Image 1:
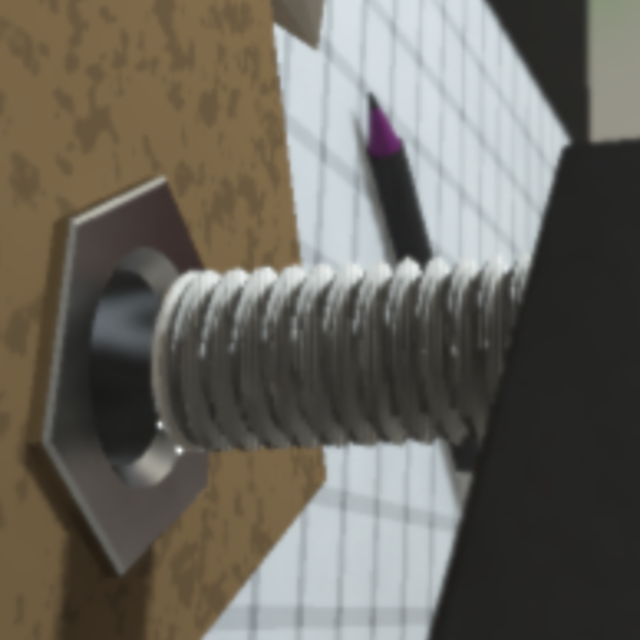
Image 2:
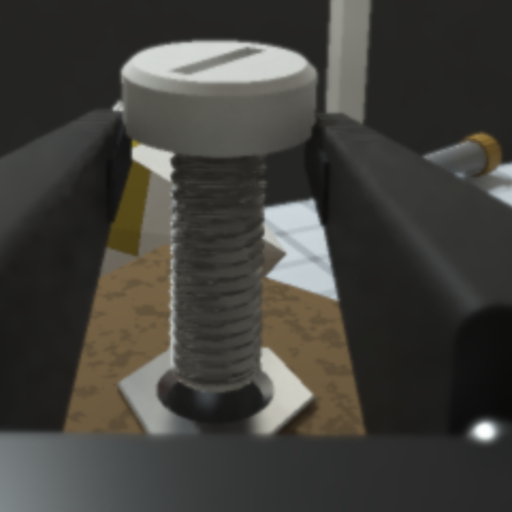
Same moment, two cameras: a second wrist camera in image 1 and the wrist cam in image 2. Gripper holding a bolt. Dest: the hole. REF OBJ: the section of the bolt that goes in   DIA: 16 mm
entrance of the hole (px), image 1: (147, 366)
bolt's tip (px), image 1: (188, 361)
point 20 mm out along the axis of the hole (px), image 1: (370, 356)
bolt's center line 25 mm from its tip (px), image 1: (470, 349)
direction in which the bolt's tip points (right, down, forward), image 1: [-0.99, 0.06, 0.12]
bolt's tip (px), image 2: (215, 368)
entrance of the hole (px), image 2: (215, 388)
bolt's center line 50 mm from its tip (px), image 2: (219, 90)
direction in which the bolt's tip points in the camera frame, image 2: [-0.02, 0.95, 0.30]
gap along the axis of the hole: 3.7 mm
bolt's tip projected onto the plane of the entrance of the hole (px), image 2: (215, 387)
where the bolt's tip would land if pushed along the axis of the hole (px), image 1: (148, 363)

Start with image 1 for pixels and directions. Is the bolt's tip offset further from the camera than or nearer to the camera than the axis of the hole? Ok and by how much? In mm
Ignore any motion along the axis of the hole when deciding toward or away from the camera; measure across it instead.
further, 0.2 mm
